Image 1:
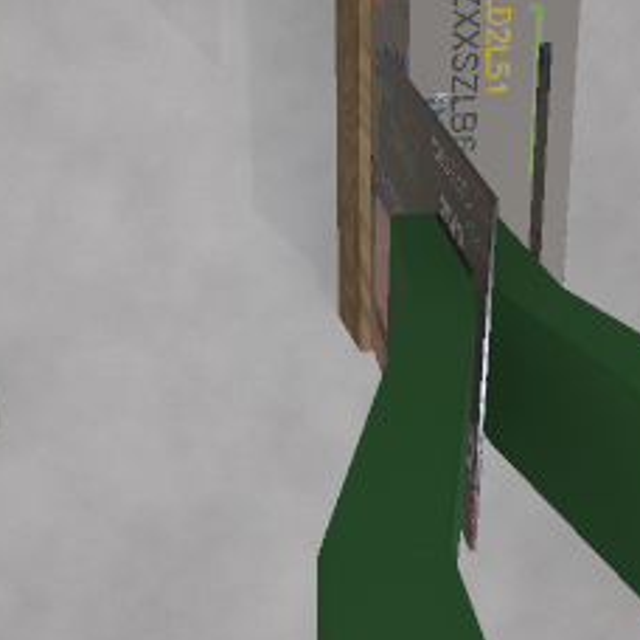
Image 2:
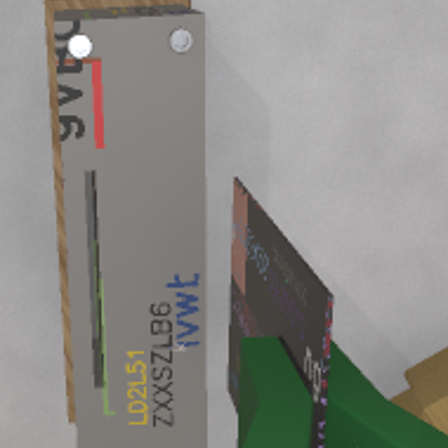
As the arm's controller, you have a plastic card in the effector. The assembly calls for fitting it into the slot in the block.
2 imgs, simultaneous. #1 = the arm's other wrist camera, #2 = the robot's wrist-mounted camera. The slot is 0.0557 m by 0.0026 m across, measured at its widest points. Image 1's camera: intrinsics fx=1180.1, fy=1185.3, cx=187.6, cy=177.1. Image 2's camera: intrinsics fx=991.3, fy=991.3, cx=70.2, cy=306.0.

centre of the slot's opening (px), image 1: (538, 175)
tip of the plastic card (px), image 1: (379, 176)
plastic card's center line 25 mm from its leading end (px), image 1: (401, 221)
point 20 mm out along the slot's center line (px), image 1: (569, 210)
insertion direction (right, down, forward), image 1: [-0.01, -0.33, 0.94]
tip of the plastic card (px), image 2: (232, 286)
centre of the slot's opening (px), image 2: (94, 283)
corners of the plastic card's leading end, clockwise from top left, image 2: (233, 183), (237, 183), (230, 383), (227, 383)
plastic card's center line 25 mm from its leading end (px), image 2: (251, 322)
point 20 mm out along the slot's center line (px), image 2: (97, 311)
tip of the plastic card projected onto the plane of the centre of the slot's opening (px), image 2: (231, 284)
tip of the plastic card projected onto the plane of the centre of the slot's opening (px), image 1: (378, 173)
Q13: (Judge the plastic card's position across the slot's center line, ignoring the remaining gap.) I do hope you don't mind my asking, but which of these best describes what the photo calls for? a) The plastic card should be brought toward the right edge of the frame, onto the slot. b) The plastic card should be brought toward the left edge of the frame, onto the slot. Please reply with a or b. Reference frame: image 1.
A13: a
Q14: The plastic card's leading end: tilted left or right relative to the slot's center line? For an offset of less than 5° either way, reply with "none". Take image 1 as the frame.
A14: none
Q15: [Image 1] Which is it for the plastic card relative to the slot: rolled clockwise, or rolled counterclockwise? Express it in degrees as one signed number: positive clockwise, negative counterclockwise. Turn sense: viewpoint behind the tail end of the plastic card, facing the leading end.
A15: 1
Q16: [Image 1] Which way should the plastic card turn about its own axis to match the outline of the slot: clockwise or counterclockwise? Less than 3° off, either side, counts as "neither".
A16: neither
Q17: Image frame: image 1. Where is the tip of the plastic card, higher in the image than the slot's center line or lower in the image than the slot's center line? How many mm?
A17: higher, 0.5 mm
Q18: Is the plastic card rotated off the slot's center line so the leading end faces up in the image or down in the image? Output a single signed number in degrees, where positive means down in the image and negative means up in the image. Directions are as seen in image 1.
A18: 0
